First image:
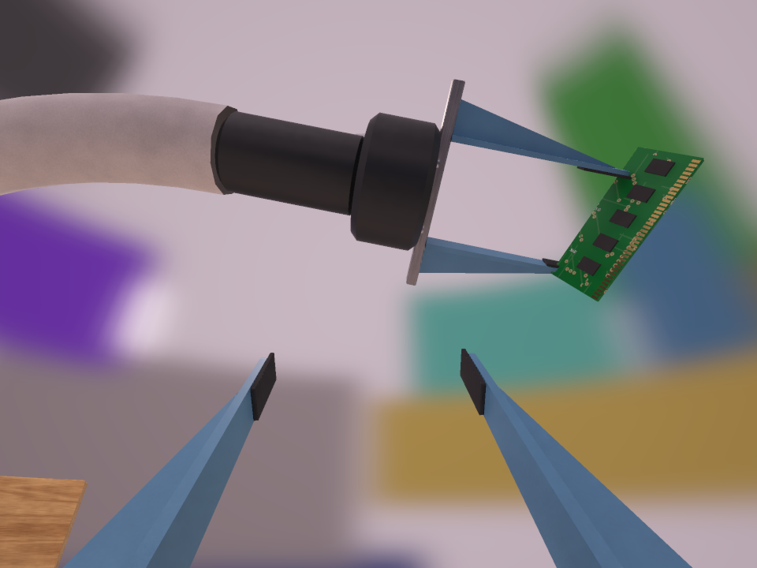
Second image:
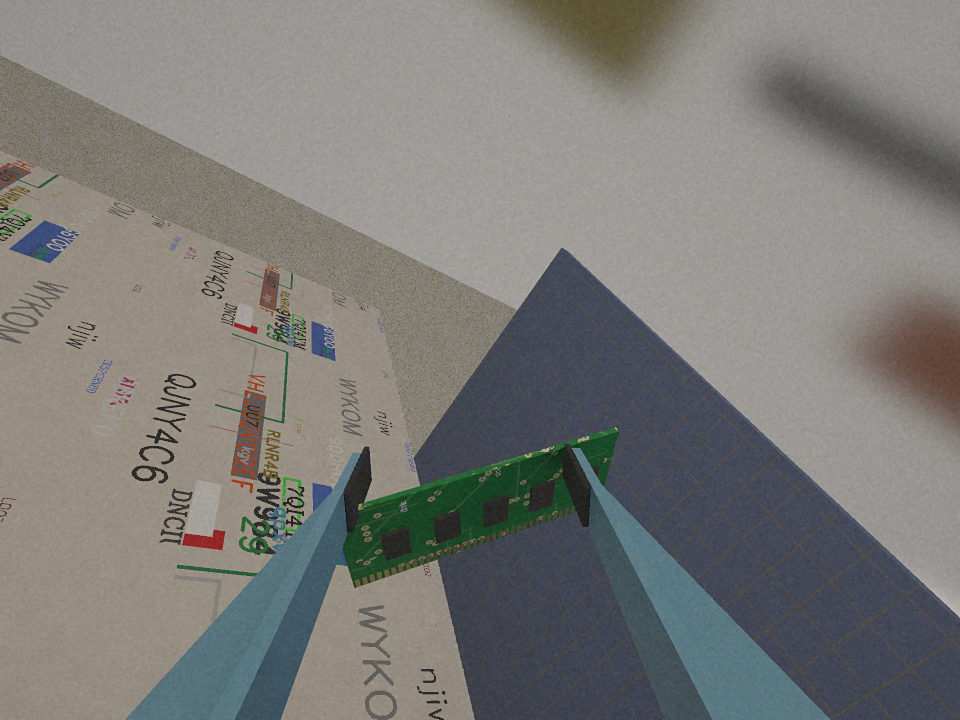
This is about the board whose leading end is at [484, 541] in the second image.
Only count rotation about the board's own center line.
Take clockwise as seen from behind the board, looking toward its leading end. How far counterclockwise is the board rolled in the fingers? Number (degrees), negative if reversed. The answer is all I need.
+19.0

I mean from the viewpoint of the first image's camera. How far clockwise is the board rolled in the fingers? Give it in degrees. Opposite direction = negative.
+19.0

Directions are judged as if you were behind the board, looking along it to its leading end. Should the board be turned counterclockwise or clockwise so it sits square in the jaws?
clockwise

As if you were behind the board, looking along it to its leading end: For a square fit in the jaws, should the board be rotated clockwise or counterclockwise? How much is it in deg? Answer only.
19.0° clockwise
